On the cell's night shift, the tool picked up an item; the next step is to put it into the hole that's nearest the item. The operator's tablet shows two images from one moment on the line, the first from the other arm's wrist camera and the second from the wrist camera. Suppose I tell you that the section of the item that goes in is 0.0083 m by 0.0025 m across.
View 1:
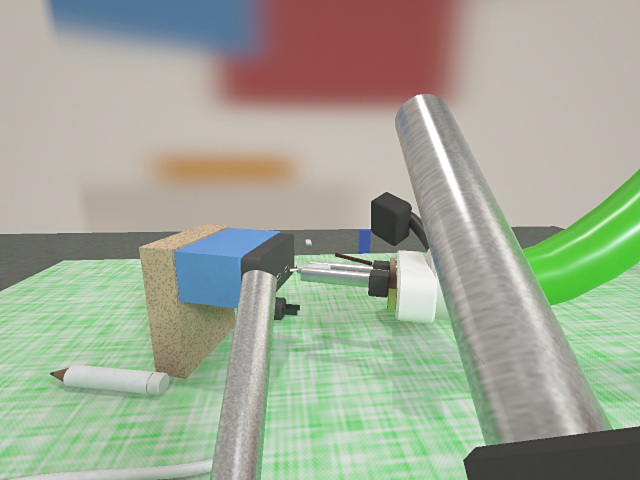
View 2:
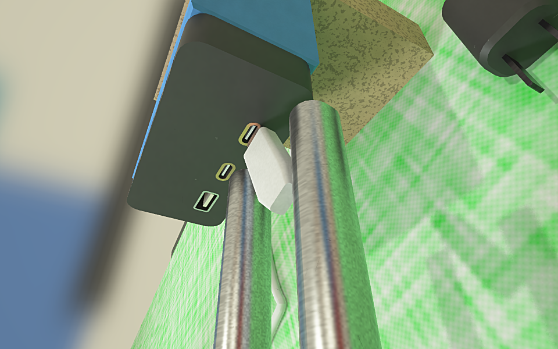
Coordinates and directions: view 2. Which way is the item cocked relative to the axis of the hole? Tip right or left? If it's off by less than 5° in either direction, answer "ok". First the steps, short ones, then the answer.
Tip at (255, 136)
30 mm back along its center line: (277, 182)
If it were straight, that would be at (252, 220)
The difference has a component of 21.8 px right
At about 4.1 px/mm, that's 21.8 / 4.1 = 5.3 mm
Its back end leans asin(5.3 / 30) = 10° that way, so its tip points left
So: Left
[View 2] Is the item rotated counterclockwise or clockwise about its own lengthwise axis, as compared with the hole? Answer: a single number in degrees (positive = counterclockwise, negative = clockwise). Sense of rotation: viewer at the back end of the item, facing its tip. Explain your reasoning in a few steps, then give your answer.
Across its tip, its midline runs from (249, 147) to (262, 125)
Matched to the hole, that would run from (250, 148) to (260, 124)
So it's rolled about 7° clockwise
So: -7
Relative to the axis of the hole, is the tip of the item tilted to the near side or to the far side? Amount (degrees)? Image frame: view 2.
25° to the far side
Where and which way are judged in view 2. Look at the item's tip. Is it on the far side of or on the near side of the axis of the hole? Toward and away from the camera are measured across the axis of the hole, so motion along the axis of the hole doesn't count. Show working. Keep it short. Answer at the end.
View 2: tip at (255, 136), hole at (250, 134)
View 1: tip at (289, 269), hole at (286, 268)
Let g be the gap along the axis, d the offset away from view 2's camera, and s the offset to the right in view 2
s ≈ 1.8 mm
In view 2 it looks 0.6 mm out along the axis: 0.7 g + 0.71 d - 0.01 s = 0.6
In view 1 it looks 2.4 mm out along the axis: 0.95 g - 0.22 d + 0.21 s = 2.4
Solving: g = 1.9 mm, d = -1.0 mm
So: Near side
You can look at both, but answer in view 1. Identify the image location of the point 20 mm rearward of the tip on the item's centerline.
(310, 268)
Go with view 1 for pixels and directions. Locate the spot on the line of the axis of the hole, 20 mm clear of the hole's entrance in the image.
(308, 270)
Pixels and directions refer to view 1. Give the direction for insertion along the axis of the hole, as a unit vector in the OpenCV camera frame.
[-0.97, -0.07, 0.21]
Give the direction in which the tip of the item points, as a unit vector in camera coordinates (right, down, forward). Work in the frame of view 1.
[-0.97, 0.04, -0.23]
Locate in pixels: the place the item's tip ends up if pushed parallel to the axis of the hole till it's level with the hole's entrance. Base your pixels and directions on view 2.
(255, 132)
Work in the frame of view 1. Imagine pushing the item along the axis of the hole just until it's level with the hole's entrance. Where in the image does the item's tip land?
(287, 269)
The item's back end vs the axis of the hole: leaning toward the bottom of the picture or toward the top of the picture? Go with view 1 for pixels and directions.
Up
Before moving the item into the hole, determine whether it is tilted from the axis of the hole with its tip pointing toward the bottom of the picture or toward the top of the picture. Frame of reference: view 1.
Down
